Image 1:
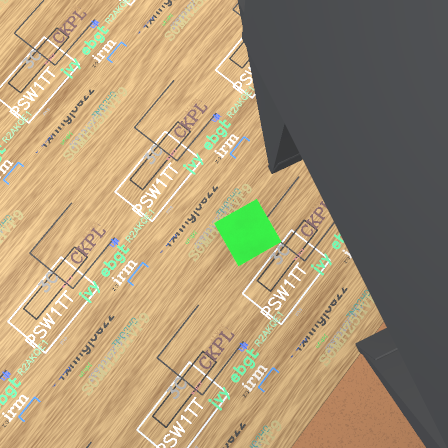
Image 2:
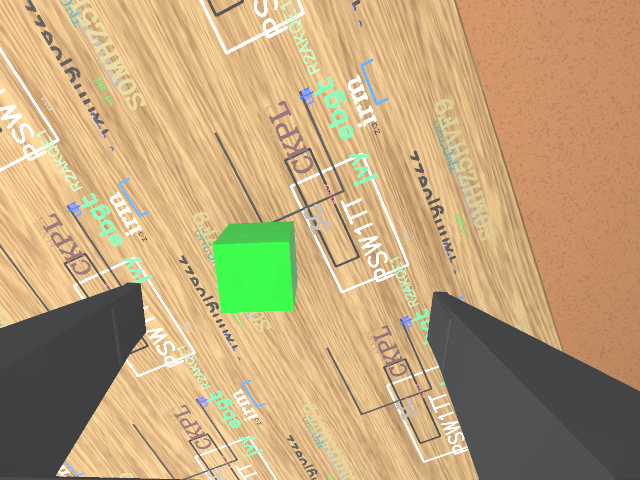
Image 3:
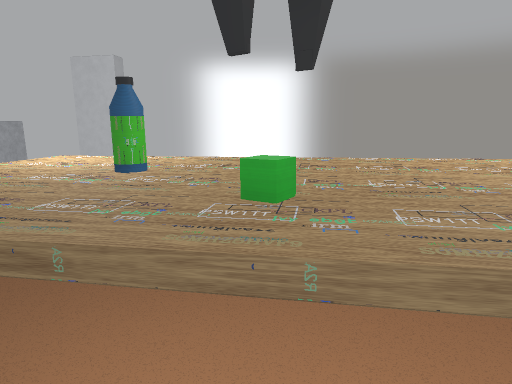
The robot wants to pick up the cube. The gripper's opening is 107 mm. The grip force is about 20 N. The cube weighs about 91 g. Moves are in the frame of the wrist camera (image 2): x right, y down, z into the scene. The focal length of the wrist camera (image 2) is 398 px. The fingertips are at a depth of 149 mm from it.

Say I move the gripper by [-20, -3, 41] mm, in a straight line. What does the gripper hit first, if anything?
Nothing

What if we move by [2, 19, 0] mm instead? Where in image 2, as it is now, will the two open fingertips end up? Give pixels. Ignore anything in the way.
[149, 360] and [434, 368]

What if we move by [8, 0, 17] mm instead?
[180, 301] and [436, 308]

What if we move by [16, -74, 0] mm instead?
[187, 110] and [472, 119]
